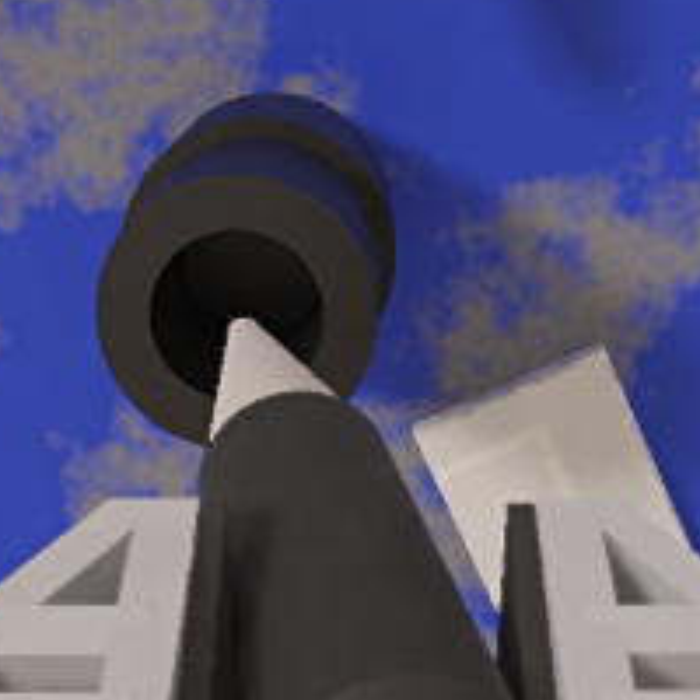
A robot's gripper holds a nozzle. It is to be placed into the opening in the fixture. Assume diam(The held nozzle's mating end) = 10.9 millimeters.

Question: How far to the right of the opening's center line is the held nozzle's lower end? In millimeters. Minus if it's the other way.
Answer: 1.9
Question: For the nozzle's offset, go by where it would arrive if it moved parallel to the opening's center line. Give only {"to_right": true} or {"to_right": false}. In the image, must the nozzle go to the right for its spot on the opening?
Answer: {"to_right": false}
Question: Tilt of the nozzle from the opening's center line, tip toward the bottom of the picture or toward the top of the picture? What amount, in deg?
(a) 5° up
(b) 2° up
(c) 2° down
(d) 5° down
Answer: a
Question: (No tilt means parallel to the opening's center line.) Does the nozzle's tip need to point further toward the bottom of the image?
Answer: Yes
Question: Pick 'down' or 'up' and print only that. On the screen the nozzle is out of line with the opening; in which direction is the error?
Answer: up
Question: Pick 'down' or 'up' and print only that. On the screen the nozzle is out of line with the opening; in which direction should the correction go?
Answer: down
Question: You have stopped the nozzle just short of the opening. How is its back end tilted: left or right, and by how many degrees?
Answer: Right, 10°
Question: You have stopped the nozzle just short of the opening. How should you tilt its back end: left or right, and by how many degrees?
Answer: Left, 10°
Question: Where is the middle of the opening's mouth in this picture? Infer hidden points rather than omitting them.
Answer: (236,316)
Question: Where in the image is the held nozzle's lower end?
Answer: (243,331)
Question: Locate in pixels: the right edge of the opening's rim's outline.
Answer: (324,316)
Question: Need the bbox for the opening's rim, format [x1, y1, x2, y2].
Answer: [149, 229, 324, 401]
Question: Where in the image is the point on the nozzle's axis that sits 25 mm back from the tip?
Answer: (285,452)
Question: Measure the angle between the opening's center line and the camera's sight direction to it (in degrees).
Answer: 13
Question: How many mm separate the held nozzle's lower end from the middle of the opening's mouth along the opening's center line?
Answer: Can't tell exactly when looking along the axis: probably 13 to 29 mm. A look from the side would settle it.
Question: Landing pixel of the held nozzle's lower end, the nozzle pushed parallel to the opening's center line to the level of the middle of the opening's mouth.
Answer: (257,287)
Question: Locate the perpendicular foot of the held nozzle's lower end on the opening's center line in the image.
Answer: (220,364)
